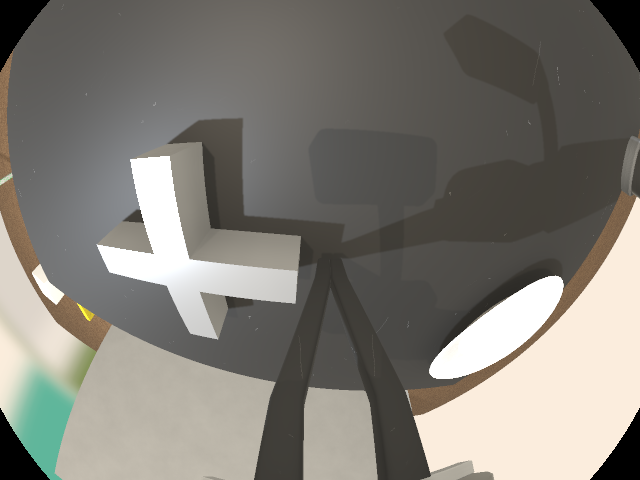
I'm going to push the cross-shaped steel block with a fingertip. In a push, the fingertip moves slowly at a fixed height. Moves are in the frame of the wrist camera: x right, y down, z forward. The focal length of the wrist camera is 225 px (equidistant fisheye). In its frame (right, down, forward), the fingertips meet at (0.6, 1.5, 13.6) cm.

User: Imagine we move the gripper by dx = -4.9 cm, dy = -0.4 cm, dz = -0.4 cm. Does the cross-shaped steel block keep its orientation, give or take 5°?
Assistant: Yes

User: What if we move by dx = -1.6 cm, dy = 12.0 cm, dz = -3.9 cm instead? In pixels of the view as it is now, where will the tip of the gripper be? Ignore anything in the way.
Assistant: (304, 452)

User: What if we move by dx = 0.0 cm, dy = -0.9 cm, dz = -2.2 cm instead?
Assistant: (331, 252)

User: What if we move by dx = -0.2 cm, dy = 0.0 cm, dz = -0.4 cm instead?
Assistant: (325, 265)

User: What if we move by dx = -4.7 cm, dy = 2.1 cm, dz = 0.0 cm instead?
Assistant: (254, 296)

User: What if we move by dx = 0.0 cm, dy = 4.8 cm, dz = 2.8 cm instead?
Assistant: (328, 322)
